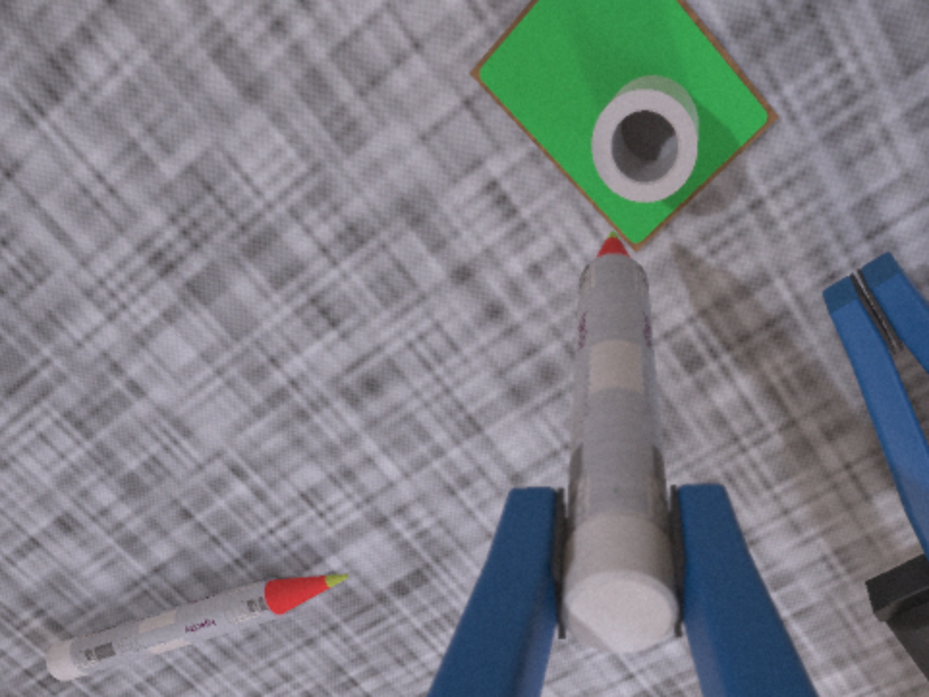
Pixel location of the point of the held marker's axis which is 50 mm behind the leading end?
[614, 316]
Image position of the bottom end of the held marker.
[612, 233]
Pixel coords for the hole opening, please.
[644, 147]
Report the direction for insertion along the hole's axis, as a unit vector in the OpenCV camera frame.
[0.08, -0.50, 0.86]
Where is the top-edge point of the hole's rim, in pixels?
[644, 110]
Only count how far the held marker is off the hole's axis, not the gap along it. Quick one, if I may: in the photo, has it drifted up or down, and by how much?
Down, 22 mm
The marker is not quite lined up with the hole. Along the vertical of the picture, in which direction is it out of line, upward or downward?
Downward
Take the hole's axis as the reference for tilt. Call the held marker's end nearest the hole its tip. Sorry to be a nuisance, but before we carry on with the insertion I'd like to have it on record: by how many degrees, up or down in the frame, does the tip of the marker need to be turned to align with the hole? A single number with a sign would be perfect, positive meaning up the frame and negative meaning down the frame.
-8°
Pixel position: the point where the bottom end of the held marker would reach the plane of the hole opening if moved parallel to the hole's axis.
[612, 233]
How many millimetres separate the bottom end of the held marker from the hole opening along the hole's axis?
Can't tell exactly when looking along the axis: about 0 to 17 mm. A side view would settle it.
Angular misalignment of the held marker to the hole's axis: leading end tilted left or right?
left
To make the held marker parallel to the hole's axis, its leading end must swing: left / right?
right
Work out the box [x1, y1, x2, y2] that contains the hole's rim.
[611, 110, 678, 182]
